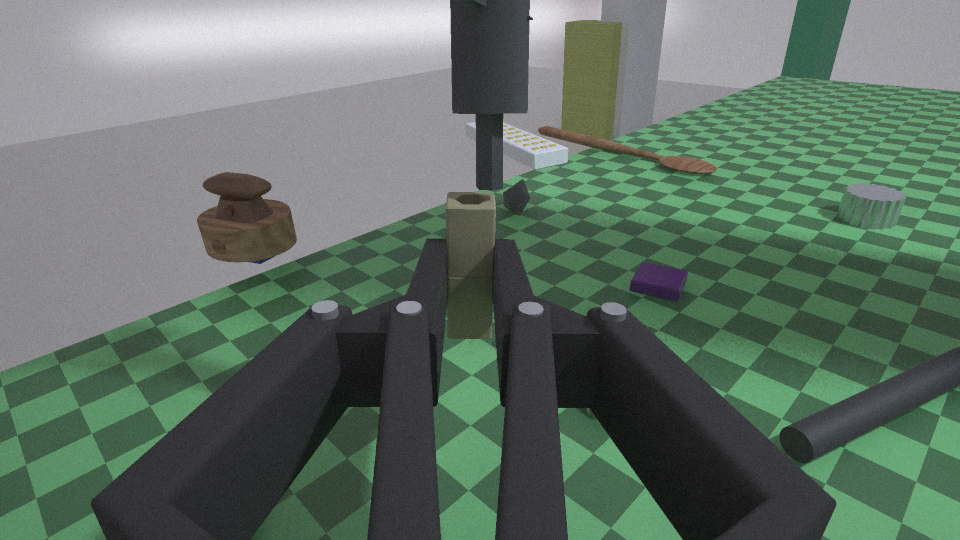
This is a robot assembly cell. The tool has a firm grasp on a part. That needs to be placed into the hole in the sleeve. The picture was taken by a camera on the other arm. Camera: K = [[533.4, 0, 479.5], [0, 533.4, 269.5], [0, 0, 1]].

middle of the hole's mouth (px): [470, 199]
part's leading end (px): [489, 188]
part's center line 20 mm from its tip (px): [489, 101]
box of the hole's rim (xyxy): [455, 194, 486, 204]
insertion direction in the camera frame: [-0.02, 0.88, 0.48]
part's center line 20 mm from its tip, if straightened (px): [491, 102]
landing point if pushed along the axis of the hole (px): [489, 199]
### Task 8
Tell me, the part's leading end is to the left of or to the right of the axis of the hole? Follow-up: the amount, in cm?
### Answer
right, 0.44 cm
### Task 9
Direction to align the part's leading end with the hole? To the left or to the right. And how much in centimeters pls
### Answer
left, 0.44 cm
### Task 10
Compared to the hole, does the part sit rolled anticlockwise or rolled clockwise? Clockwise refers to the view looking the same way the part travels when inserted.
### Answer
clockwise
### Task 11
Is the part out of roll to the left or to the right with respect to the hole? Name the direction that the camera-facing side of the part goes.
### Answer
left
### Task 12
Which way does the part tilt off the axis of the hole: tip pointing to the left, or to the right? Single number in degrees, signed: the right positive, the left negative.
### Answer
1
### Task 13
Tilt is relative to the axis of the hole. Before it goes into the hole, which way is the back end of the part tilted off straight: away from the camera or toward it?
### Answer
The back end is tilted 11° away from the camera.
